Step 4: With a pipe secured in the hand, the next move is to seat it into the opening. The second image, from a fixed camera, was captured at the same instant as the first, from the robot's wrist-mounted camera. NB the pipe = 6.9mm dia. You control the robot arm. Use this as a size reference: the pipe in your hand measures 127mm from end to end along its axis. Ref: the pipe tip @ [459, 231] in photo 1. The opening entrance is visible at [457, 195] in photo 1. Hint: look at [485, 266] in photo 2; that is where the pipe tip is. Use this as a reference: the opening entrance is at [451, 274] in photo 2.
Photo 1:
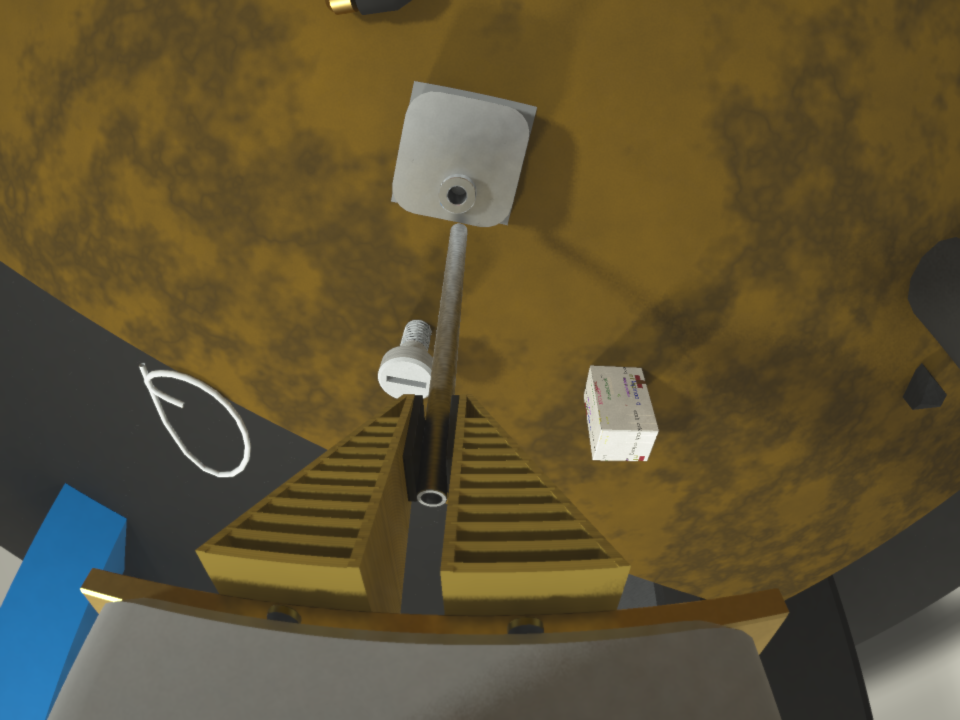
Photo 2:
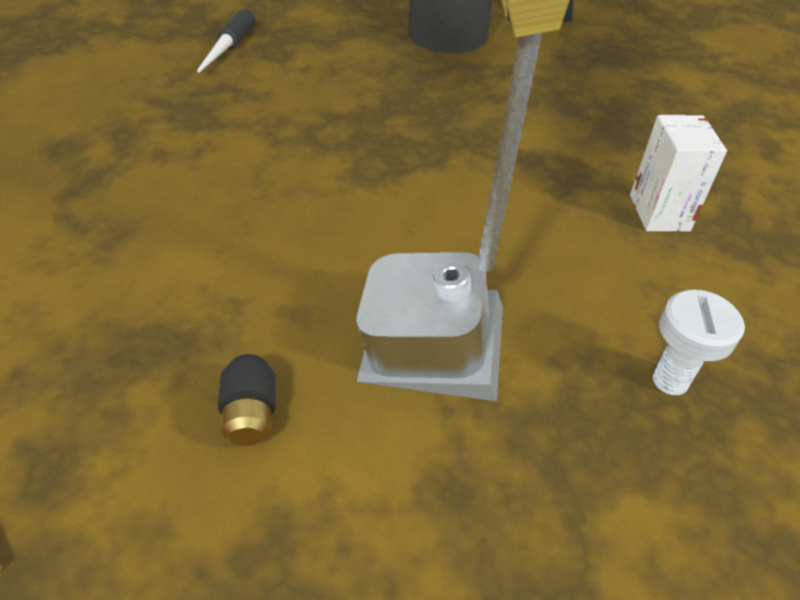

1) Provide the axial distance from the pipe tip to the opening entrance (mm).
0.9 mm
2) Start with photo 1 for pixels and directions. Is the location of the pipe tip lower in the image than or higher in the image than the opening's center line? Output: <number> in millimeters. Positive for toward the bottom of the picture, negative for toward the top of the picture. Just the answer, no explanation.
14.7
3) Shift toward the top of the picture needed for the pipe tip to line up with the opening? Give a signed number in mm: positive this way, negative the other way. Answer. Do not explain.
14.7
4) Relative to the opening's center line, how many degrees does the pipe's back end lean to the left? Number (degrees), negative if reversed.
1
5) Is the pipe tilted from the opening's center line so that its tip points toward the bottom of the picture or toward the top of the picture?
up
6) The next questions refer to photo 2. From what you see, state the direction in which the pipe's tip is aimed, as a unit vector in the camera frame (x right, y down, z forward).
[-0.06, 0.71, 0.70]
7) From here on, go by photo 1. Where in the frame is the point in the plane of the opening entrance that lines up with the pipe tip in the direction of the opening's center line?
[459, 230]
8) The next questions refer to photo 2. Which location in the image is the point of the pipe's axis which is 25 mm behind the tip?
[494, 218]
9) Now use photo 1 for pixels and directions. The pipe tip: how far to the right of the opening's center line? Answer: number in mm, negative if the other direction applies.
0.7
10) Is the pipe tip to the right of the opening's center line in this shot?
yes
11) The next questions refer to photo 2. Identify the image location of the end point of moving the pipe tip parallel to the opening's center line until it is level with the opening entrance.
[485, 267]
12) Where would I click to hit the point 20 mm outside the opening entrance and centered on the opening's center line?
[446, 237]
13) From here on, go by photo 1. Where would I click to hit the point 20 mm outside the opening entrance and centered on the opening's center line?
[454, 205]
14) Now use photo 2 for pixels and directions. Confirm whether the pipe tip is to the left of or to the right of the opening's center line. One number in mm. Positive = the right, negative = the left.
14.6
